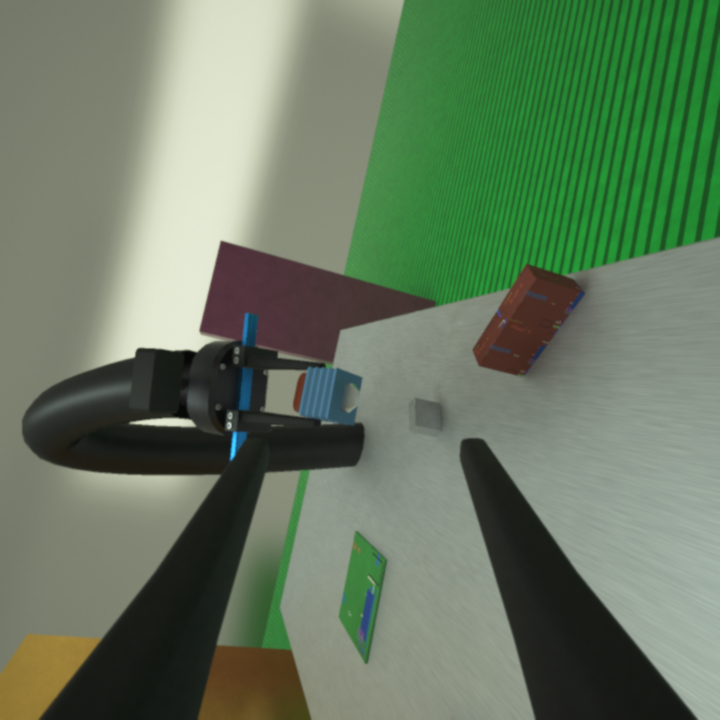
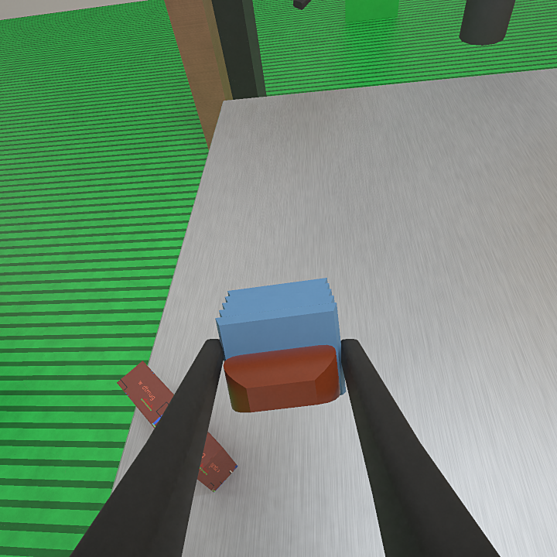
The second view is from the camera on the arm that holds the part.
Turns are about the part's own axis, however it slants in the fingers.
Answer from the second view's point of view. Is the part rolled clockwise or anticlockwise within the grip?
Anticlockwise
